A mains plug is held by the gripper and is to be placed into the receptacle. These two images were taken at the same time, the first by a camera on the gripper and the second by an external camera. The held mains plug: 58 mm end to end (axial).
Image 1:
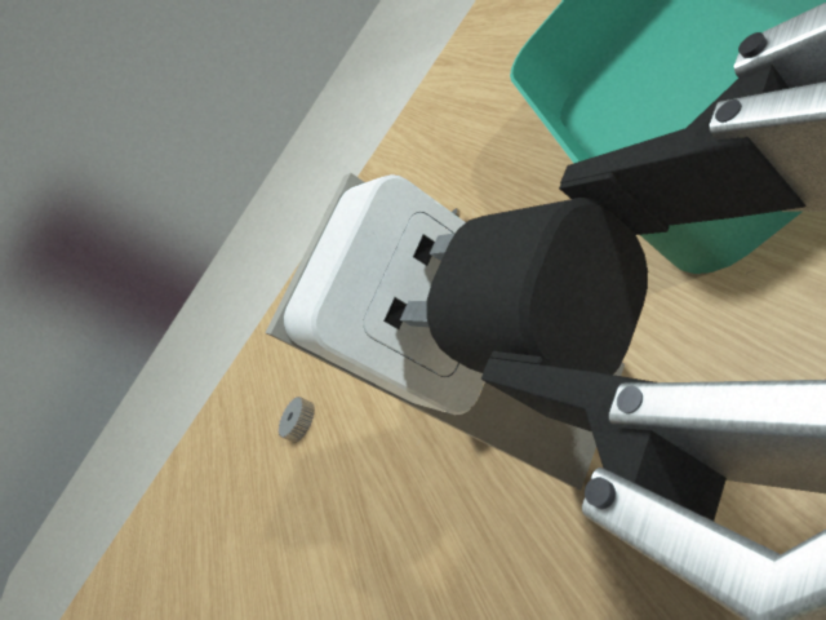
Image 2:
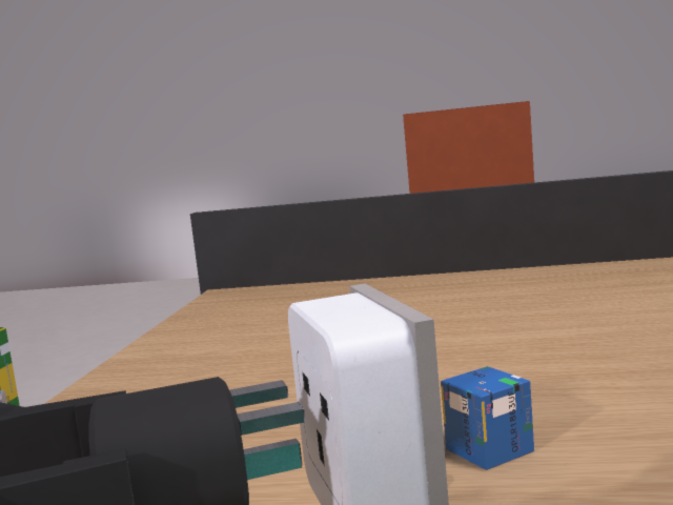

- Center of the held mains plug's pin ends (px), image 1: [446, 295]
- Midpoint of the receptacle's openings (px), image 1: [434, 295]
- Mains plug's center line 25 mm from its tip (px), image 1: [499, 294]
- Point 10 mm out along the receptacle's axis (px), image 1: [452, 295]
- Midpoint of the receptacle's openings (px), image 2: [318, 424]
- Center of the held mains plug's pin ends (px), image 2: [297, 429]
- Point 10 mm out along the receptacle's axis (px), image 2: [286, 430]
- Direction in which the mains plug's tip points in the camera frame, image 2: [0.96, -0.14, 0.26]
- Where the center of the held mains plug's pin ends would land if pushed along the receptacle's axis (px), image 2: [318, 425]
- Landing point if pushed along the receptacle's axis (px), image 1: [434, 295]
